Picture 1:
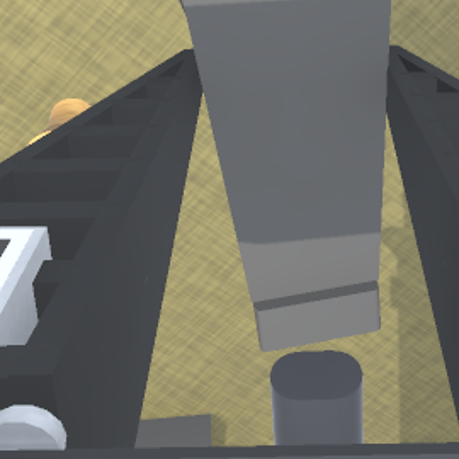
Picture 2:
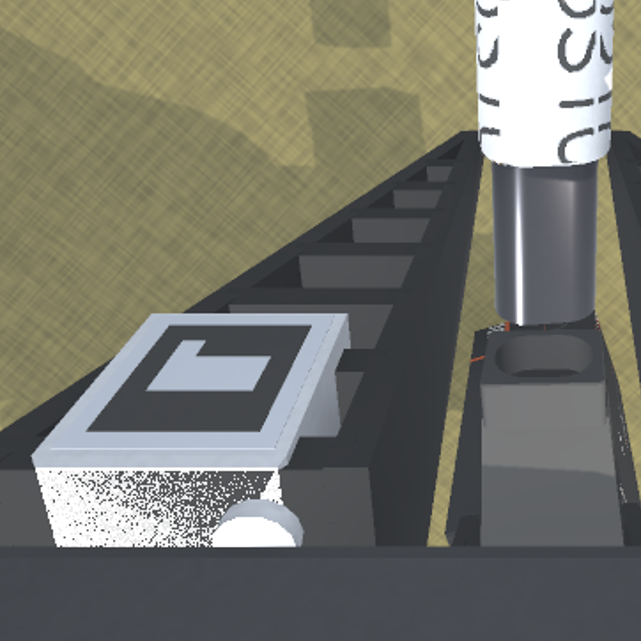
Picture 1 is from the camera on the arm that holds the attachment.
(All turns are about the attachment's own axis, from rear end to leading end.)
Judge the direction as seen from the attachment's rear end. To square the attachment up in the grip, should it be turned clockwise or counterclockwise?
clockwise
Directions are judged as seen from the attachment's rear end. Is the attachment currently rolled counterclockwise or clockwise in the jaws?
counterclockwise
